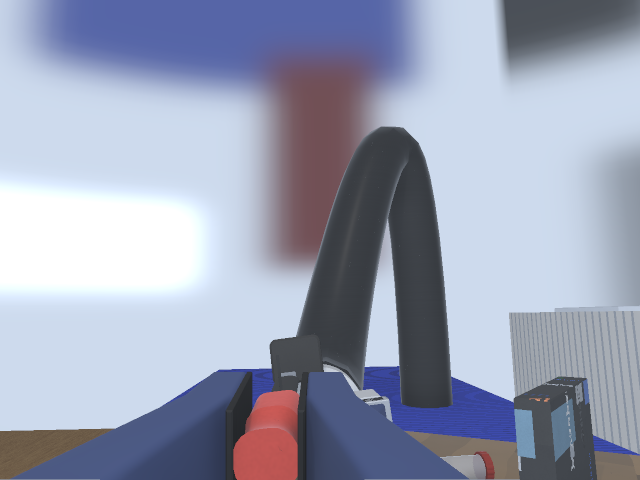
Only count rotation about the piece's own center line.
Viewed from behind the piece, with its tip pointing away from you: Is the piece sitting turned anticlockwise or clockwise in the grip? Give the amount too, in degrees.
7° anticlockwise
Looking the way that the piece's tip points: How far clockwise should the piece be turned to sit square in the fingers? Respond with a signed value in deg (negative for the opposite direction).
7
